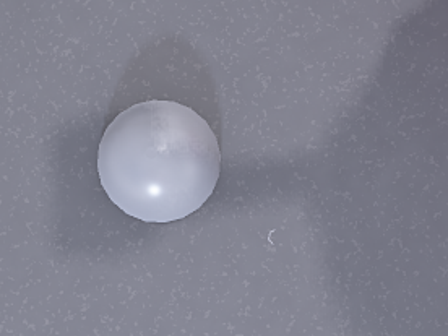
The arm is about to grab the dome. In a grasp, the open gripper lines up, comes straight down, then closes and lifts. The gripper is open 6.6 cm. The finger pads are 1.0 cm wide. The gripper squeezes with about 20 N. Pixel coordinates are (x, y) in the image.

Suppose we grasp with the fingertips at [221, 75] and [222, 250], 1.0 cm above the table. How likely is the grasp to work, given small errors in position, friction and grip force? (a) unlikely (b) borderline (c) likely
a
